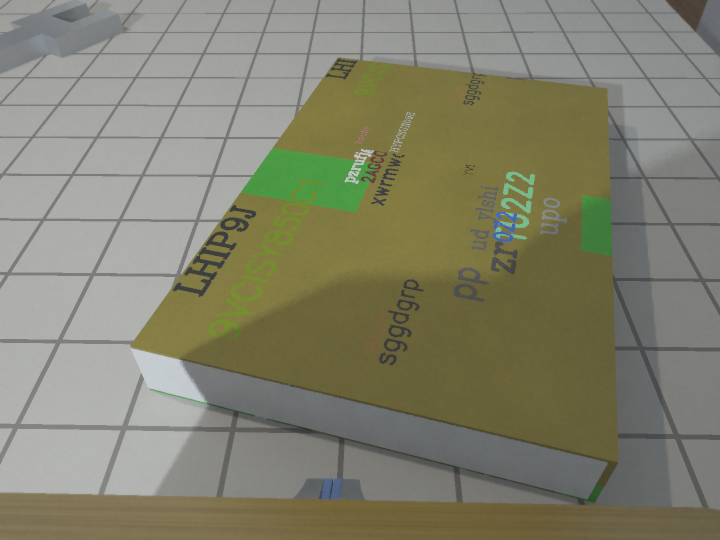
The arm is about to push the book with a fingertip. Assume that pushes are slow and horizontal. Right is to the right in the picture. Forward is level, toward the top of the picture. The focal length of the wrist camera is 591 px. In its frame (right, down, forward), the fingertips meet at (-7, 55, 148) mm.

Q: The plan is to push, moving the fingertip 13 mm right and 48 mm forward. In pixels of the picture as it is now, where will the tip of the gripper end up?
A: (381, 342)

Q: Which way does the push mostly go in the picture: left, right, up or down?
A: up

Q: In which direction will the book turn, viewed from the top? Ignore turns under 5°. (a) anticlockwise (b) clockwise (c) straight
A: c
